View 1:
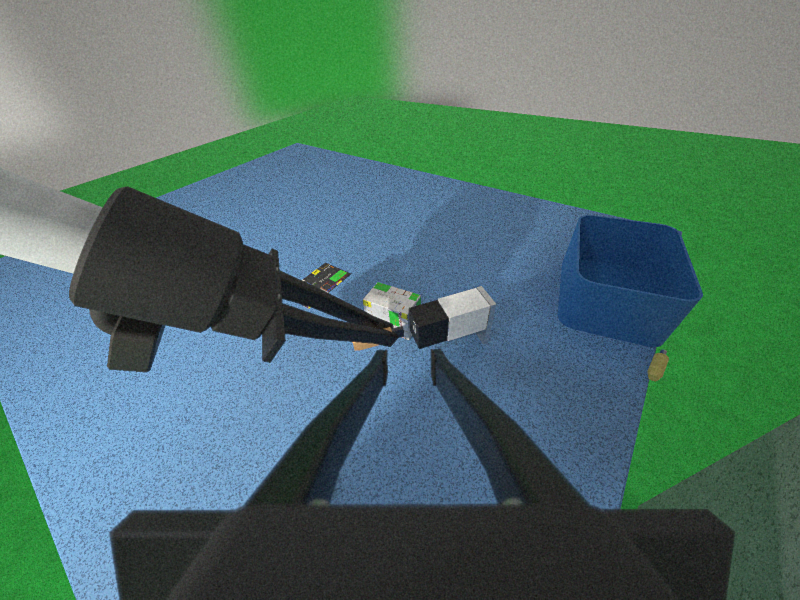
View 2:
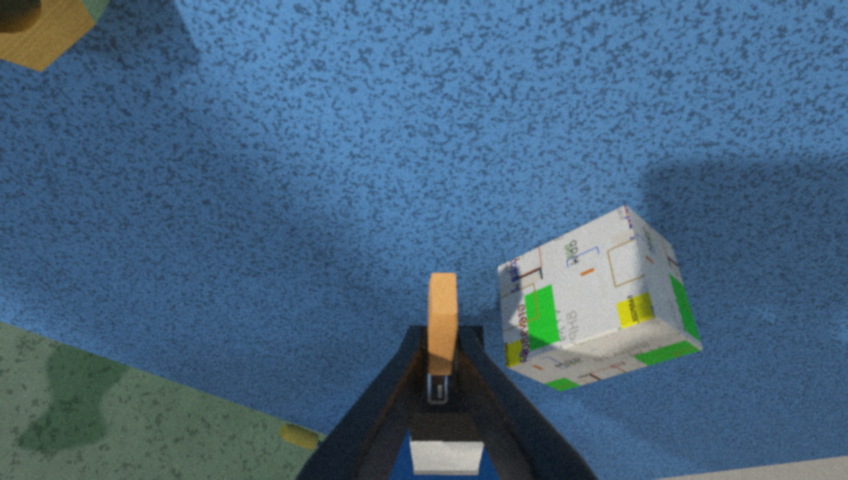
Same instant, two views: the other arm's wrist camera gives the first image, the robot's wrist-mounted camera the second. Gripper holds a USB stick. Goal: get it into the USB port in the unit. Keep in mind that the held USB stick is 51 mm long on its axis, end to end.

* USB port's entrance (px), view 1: (414, 327)
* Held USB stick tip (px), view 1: (403, 331)
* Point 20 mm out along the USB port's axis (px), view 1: (395, 332)
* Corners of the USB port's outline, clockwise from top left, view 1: (413, 321), (415, 324), (415, 332), (413, 329)
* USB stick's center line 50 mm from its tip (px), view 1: (354, 344)
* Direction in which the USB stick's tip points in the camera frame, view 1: [0.96, -0.24, 0.16]
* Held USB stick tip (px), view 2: (437, 368)
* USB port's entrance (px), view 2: (437, 384)
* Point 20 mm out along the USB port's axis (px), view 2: (437, 361)
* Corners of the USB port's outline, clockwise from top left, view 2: (430, 367), (444, 367), (444, 401), (430, 401)
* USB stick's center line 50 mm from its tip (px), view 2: (443, 295)
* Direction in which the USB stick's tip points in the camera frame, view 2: [-0.01, 0.58, 0.81]
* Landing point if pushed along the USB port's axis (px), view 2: (438, 381)
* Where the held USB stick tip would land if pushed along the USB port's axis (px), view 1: (414, 327)

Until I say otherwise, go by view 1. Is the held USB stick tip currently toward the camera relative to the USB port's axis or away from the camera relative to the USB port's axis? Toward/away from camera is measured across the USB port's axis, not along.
Away

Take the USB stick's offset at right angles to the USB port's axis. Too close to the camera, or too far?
Too far.

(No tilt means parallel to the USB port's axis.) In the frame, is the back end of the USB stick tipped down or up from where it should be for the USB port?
up

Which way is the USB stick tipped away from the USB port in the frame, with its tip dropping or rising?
dropping

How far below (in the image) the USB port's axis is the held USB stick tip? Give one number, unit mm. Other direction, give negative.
0

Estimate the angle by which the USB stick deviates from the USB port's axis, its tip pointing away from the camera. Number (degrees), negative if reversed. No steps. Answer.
-1

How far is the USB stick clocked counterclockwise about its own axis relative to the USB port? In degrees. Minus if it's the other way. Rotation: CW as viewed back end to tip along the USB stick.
1

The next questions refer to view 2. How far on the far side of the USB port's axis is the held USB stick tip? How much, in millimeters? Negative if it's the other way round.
1
